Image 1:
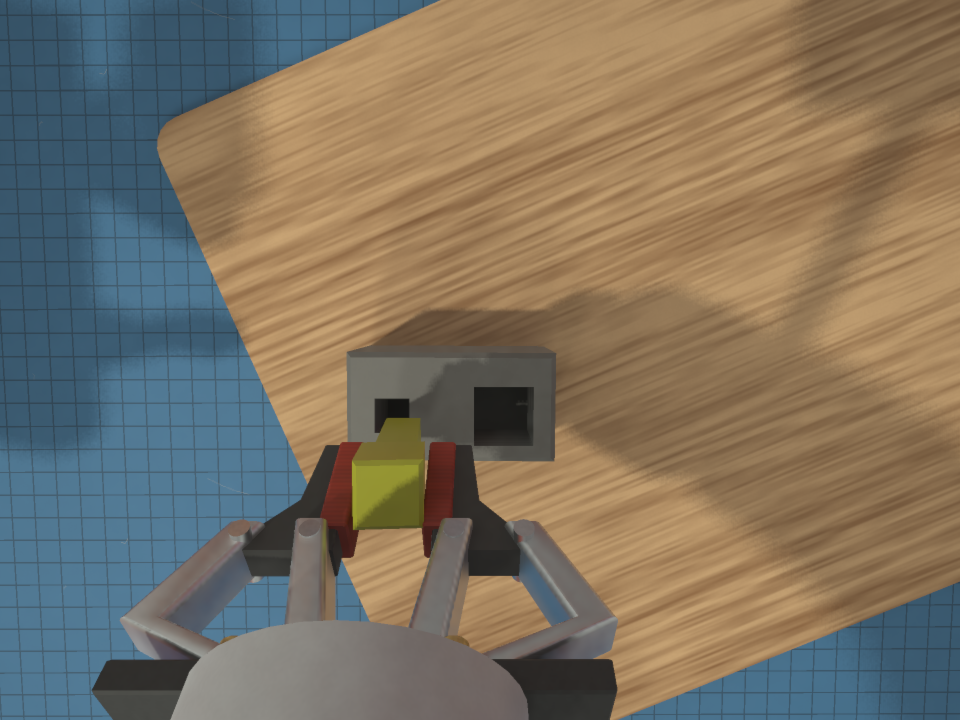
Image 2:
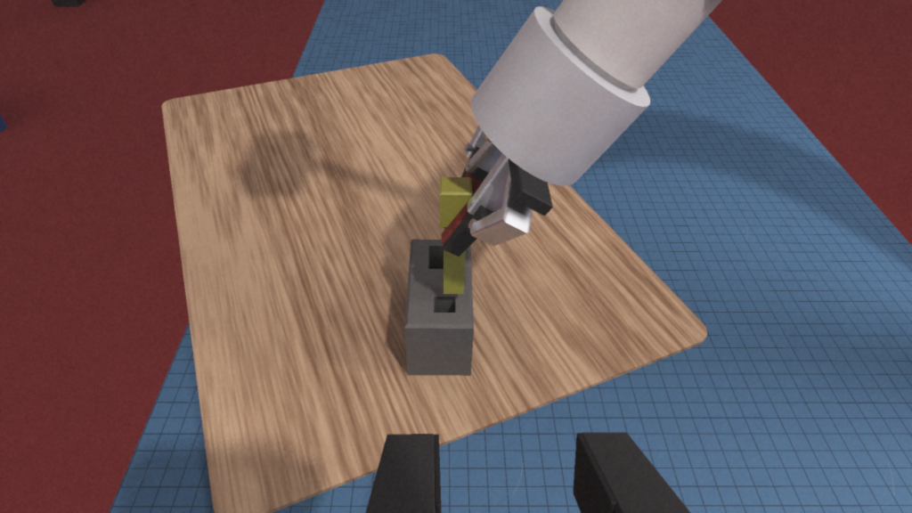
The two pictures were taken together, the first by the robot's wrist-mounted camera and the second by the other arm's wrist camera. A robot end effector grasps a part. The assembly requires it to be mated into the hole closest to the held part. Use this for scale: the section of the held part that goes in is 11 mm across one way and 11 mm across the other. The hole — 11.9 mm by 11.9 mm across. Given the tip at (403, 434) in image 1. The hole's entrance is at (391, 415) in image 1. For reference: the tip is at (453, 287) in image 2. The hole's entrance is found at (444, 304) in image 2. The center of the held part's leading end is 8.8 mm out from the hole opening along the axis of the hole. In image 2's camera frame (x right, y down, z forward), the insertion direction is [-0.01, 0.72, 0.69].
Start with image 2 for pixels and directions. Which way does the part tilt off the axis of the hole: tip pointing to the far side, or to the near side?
Near side

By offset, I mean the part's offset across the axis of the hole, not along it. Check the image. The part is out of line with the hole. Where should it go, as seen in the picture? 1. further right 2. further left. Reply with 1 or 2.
2

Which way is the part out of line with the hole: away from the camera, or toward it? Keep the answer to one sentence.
It is out of line away from the camera.

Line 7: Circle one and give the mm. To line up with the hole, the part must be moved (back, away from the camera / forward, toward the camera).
Forward, toward the camera, 5.2 mm

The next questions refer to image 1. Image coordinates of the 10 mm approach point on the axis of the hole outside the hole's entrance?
(387, 421)

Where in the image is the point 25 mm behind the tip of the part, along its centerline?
(399, 452)

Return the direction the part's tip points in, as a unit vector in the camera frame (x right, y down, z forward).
[-0.08, -0.07, 0.99]

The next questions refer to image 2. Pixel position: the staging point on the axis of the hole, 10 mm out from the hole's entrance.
(444, 292)

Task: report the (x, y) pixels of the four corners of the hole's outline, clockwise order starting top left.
(434, 296), (455, 296), (455, 312), (433, 312)

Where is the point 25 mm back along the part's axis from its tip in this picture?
(454, 251)

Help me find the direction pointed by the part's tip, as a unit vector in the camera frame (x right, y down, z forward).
[-0.01, 0.77, 0.63]

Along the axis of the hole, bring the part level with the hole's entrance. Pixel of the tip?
(453, 297)

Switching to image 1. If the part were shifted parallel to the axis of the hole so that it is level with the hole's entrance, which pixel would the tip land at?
(407, 429)
